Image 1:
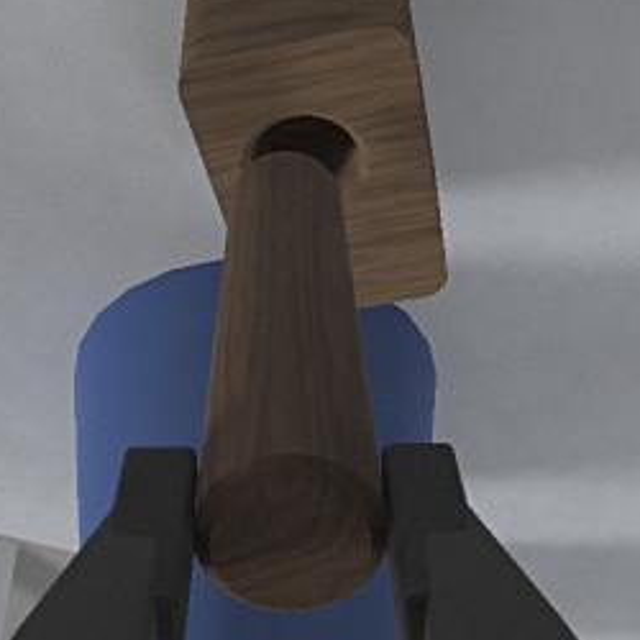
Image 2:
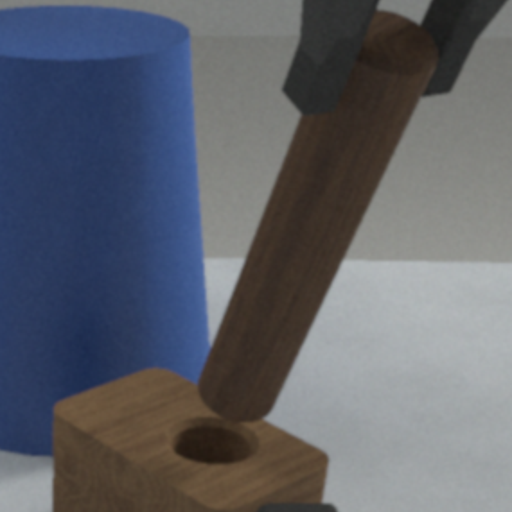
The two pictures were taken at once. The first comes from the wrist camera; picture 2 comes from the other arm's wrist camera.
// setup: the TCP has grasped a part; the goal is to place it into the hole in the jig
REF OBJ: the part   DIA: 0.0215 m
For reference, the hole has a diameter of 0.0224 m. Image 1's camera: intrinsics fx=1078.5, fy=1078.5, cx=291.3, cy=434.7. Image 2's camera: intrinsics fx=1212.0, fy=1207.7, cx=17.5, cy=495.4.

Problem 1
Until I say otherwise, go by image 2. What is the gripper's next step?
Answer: Tilt the part's tail end 12° left and 18° to the far side, pivoting on its tip. Shift the part 4.8 mm left. Then guide it straight in.
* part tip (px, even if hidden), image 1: (286, 202)
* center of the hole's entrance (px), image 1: (305, 167)
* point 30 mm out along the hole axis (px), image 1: (306, 271)
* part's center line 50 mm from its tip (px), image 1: (287, 311)
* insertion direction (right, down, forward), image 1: [0.00, -0.80, 0.60]
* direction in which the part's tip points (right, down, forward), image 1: [-0.01, -0.52, 0.85]
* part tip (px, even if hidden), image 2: (234, 397)
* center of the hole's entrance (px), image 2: (211, 440)
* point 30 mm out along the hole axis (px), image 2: (221, 342)
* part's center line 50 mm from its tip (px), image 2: (293, 259)
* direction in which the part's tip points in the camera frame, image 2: [-0.14, 0.60, 0.79]
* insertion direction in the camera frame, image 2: [0.00, 0.84, 0.54]
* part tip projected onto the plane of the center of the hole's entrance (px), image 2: (229, 441)
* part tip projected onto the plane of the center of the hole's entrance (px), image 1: (286, 156)
